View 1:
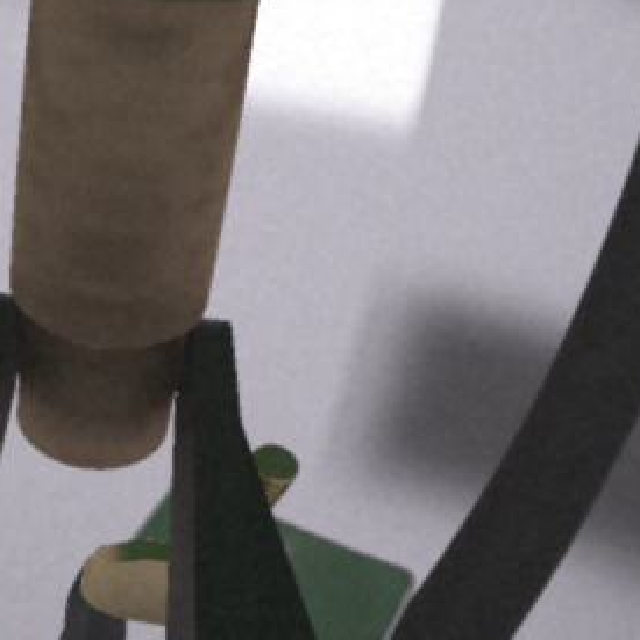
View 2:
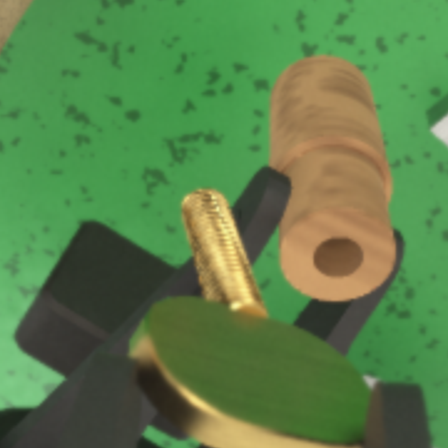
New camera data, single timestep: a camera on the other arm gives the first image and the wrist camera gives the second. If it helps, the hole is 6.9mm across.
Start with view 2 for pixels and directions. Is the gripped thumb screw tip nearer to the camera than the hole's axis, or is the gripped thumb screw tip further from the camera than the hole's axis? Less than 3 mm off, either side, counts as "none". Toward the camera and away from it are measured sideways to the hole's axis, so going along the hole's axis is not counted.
Nearer

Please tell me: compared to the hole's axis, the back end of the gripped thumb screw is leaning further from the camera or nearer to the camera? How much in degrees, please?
Further, 1°

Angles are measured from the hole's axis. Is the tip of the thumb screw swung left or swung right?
It's swung left.

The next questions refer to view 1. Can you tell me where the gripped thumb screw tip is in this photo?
(276,461)

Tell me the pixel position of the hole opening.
(92,420)

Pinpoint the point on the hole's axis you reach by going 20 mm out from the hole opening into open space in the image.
(77,532)

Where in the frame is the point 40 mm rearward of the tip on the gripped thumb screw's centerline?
(157,612)

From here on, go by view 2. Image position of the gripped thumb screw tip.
(203,206)

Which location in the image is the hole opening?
(338,257)

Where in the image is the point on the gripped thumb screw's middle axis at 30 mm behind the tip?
(256,369)

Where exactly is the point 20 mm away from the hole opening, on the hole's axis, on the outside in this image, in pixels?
(348,354)

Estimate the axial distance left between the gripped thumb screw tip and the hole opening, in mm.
5 mm

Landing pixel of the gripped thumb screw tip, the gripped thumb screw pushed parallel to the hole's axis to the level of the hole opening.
(206,184)

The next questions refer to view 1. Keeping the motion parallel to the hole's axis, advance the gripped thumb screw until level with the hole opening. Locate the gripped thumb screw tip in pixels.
(286,428)

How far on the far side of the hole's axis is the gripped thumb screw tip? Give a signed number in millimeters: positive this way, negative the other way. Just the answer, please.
4

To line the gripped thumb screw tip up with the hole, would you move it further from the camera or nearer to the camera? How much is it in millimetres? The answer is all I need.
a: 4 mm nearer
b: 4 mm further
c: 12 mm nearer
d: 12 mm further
a
